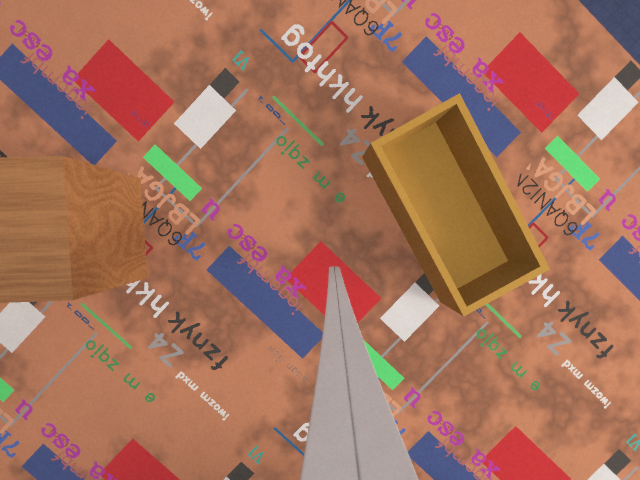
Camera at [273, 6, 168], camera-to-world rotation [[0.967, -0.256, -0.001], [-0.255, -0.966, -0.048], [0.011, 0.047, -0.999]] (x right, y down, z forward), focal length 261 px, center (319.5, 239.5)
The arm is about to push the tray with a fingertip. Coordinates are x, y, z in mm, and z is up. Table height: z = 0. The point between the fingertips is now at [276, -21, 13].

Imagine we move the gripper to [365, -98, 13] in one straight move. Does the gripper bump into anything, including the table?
No
